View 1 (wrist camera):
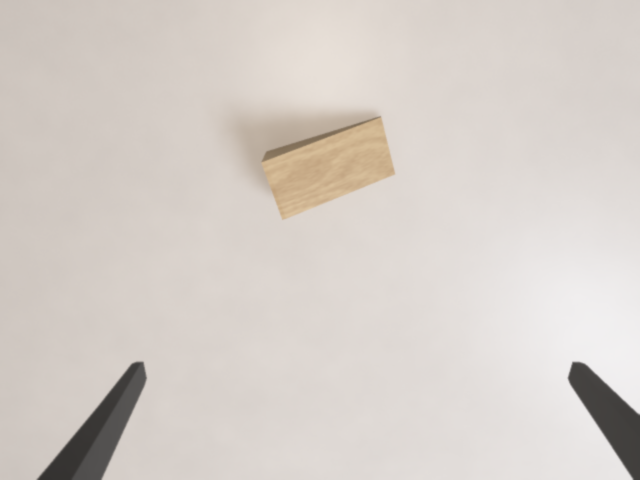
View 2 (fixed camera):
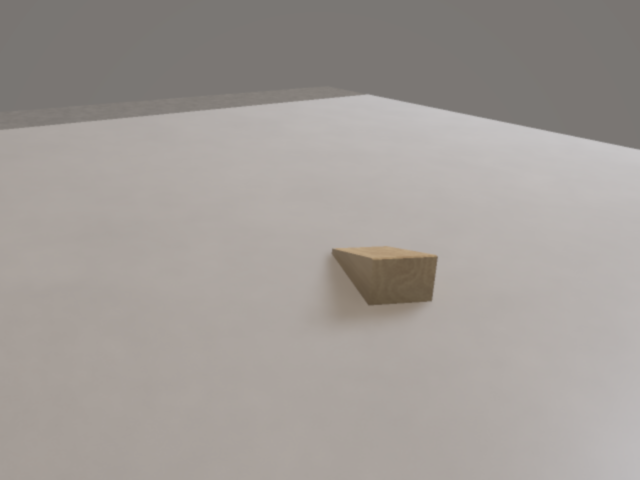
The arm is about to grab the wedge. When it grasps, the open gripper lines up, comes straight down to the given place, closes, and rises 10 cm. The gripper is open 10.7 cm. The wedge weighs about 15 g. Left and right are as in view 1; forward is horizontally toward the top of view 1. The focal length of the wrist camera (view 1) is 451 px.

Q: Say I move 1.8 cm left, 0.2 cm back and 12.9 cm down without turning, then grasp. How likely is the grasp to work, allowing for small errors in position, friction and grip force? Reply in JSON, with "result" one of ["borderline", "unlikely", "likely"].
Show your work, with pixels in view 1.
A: Open fingertips: [197, 202] and [406, 203]
Their height above the table: 1.4 cm
Way in: clear.
The fingers overlap it by 0.8 cm from their tips.
They meet a corner or a slope.
That's too steep for friction to hold.
Answer: {"result": "unlikely"}

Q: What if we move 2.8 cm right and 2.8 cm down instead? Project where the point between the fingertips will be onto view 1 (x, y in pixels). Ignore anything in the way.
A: [442, 307]
